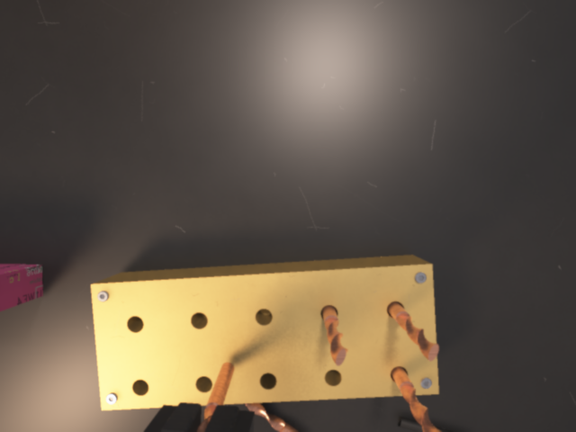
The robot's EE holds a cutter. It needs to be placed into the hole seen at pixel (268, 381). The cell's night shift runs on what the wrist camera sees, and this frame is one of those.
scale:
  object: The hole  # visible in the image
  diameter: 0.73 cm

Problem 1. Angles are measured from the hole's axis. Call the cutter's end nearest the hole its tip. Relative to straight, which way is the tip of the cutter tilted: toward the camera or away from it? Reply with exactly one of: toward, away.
toward

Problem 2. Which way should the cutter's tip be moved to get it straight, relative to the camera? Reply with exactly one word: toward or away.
away

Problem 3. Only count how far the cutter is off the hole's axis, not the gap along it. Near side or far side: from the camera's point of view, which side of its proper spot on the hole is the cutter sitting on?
Near side

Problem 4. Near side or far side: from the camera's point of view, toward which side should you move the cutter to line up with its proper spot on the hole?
Far side

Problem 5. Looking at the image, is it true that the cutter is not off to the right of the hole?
Yes

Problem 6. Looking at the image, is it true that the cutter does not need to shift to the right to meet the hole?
No

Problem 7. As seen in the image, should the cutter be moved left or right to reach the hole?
Right
